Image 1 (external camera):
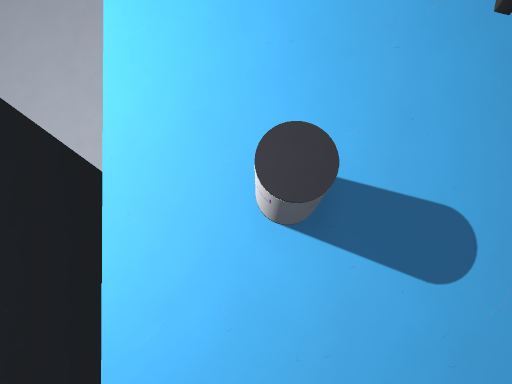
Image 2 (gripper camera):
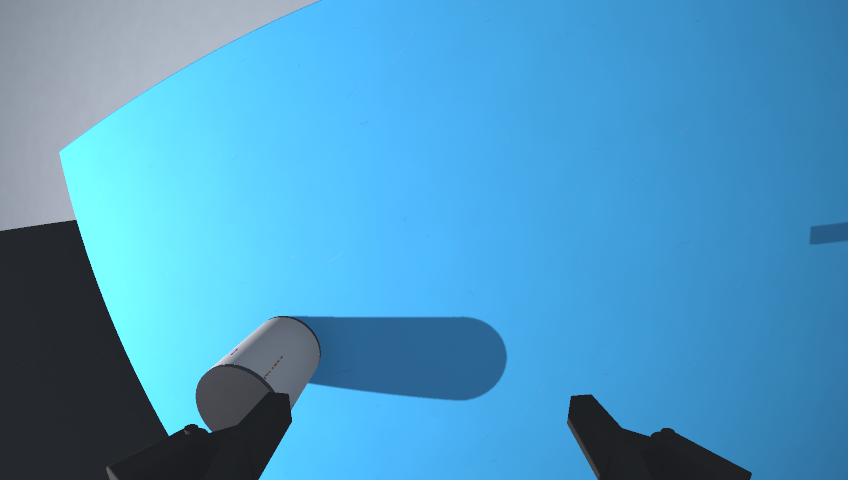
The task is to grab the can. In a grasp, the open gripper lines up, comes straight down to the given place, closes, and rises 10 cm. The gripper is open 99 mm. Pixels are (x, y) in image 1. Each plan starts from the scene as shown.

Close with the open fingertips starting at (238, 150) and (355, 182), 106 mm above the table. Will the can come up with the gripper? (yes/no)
yes

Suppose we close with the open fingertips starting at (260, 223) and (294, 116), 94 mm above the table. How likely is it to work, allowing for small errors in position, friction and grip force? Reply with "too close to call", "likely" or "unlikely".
likely

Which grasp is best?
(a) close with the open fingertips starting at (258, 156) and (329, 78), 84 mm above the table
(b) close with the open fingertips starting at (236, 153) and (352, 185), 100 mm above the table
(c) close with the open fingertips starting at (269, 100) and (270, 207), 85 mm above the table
(b)

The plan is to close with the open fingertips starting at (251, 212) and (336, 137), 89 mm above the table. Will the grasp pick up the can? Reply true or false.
true

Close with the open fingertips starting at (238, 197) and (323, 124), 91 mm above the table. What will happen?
It's held firmly, and lifts cleanly.

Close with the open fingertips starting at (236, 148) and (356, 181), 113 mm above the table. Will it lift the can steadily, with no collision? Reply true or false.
true
